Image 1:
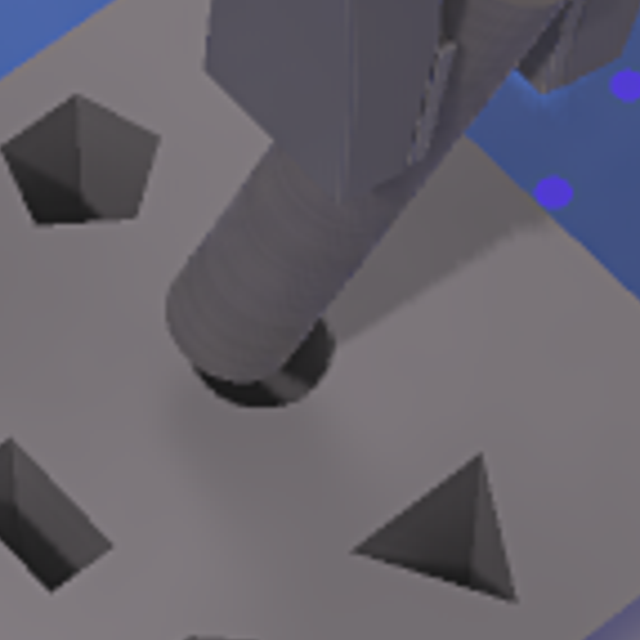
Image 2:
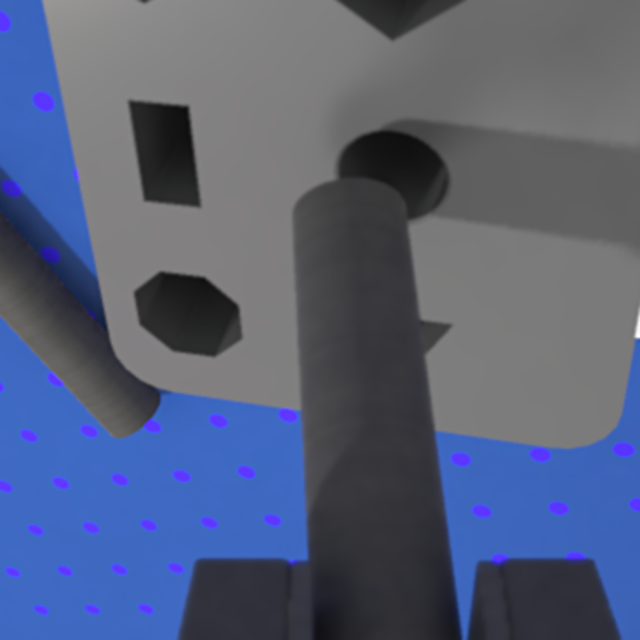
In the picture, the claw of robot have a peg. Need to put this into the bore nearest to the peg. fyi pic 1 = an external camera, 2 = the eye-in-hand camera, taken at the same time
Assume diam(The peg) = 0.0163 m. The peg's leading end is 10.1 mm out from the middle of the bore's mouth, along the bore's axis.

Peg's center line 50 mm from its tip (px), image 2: [380, 563]
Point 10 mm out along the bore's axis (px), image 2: [380, 220]
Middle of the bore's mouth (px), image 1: [261, 345]
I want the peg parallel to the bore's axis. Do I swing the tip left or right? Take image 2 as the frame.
Right
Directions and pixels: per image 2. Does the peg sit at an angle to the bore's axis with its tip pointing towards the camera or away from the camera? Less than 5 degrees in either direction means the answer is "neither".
Towards
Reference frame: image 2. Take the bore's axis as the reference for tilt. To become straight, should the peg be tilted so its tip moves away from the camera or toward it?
It should be tilted so its tip moves away from the camera.
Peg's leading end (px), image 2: [349, 214]
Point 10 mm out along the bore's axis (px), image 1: [261, 302]
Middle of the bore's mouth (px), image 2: [392, 179]
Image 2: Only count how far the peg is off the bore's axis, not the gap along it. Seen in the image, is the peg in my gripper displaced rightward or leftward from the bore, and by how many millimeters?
Leftward, 4.4 mm
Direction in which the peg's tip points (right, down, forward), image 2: [-0.06, -0.76, 0.64]
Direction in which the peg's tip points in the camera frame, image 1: [-0.33, 0.46, 0.83]
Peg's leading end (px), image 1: [230, 320]
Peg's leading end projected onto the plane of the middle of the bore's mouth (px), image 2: [362, 173]
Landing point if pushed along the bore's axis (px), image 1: [230, 363]
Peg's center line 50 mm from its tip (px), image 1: [391, 104]
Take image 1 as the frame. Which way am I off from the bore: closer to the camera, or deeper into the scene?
Closer to the camera.
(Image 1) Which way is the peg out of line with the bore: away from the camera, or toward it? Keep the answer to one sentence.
It is out of line toward the camera.
